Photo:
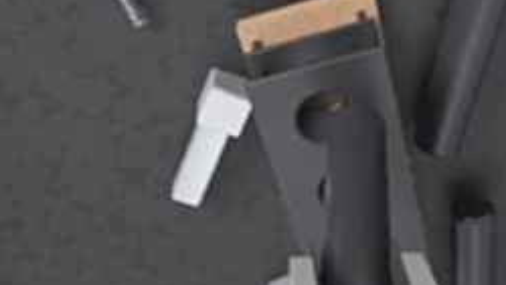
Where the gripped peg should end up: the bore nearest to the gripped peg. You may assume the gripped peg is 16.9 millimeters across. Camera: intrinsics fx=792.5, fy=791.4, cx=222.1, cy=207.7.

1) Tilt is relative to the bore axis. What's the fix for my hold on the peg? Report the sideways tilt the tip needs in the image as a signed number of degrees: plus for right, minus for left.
-7°

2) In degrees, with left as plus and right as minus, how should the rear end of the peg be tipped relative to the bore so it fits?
-7°

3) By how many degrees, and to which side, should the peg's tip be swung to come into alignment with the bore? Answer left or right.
7 degrees, left

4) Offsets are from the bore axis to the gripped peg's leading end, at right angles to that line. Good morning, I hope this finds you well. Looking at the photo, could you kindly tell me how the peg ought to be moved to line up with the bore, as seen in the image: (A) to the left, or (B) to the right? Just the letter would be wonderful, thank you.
A

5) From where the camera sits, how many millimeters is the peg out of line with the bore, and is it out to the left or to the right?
8.8 mm, to the right
